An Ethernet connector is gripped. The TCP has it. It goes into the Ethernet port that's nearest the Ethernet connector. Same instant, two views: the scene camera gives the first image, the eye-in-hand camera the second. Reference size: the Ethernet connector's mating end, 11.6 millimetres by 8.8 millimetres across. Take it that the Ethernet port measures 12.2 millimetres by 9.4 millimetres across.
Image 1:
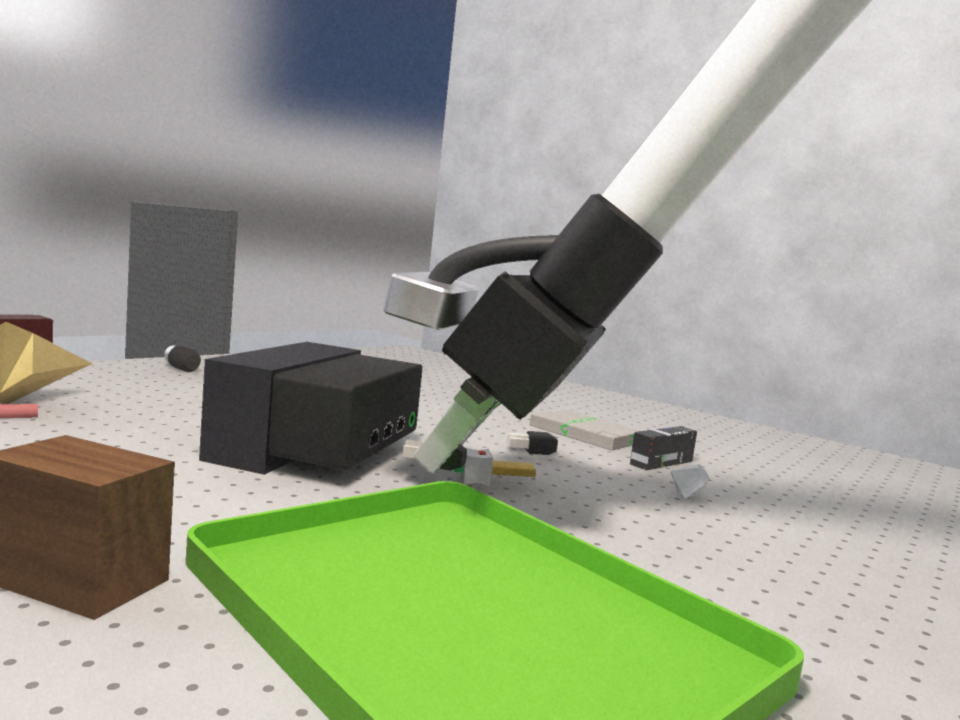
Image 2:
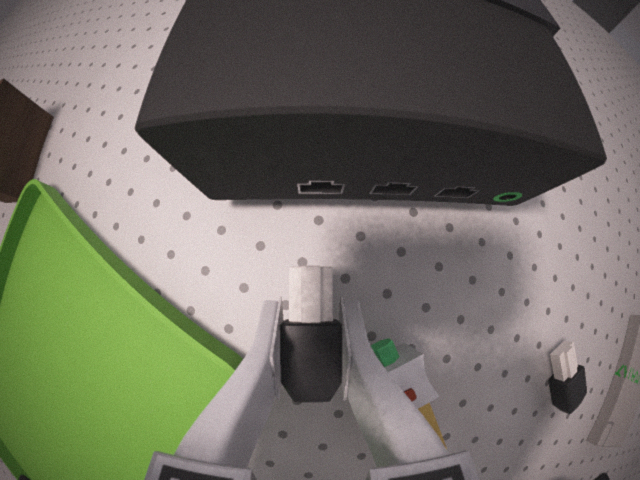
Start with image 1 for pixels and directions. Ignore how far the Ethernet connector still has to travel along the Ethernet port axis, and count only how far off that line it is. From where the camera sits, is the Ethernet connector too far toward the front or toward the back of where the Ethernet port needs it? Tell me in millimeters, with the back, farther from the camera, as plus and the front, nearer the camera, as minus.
-2 mm
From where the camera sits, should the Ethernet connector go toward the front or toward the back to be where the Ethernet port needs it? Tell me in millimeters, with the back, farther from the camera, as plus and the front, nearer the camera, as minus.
+2 mm
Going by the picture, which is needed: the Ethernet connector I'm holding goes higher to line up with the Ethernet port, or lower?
higher
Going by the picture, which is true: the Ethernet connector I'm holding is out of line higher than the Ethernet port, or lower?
lower
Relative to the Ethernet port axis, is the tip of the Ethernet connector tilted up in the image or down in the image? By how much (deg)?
down, 1.9°
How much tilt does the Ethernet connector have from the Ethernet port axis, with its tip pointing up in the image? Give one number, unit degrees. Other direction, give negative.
-1.9
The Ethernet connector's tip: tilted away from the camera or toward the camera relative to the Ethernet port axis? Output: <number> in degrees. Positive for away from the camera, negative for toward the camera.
0.5
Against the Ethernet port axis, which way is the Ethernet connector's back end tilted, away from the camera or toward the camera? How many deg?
toward, 0.5°
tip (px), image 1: [406, 448]
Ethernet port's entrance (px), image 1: [374, 439]
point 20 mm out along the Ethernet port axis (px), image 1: [403, 444]
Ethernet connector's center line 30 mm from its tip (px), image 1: [452, 456]
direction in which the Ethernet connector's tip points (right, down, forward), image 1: [-0.96, -0.11, 0.26]
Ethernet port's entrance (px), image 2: [320, 188]
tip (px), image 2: [310, 267]
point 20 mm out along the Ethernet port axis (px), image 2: [321, 257]
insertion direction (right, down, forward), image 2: [0.00, -0.99, 0.16]
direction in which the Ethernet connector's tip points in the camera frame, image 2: [-0.01, -0.98, 0.19]
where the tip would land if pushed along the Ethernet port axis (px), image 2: [311, 190]
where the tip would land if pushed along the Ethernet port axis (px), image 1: [372, 442]
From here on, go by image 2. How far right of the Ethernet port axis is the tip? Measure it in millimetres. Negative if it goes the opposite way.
-3
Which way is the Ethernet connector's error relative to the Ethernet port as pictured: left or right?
Left
